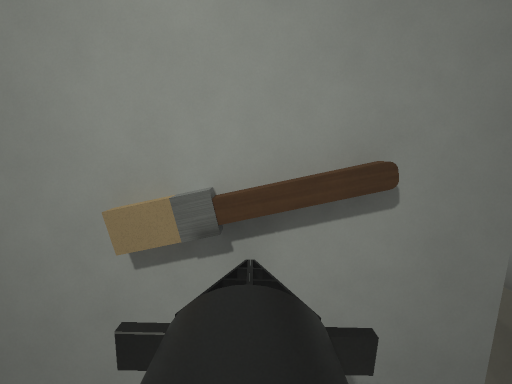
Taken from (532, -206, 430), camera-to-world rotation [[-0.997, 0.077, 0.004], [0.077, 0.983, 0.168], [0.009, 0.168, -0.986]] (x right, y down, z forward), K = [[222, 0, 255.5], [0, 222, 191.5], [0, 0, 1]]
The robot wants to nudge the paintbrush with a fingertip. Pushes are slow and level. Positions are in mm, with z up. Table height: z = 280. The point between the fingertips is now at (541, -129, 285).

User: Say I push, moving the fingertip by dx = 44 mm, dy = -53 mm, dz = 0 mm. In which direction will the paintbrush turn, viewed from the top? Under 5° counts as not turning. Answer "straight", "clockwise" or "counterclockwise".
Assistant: clockwise

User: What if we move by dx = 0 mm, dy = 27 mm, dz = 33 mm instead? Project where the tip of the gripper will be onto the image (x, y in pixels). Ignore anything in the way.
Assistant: (252, 338)

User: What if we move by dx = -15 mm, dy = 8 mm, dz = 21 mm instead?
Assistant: (274, 292)
